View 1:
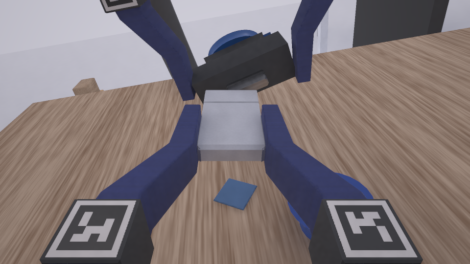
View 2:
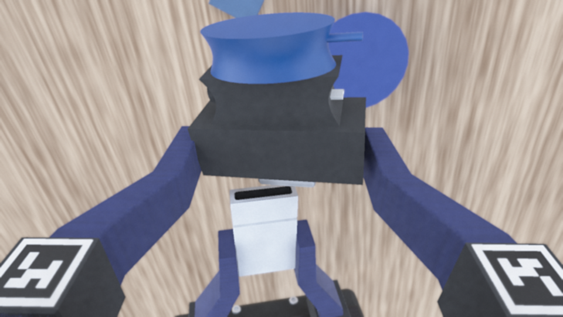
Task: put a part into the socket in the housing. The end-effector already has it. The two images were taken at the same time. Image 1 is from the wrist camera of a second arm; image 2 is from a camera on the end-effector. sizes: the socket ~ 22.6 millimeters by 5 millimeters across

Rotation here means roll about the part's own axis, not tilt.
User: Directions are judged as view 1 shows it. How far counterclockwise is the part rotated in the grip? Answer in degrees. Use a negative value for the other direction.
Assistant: 12.1

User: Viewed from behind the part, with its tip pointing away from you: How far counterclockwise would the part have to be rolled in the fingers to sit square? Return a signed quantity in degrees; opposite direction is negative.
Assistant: 12.1

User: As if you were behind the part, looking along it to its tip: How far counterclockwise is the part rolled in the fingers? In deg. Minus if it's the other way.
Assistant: -12.1

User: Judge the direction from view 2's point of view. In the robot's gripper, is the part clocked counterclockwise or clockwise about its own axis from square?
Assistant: clockwise
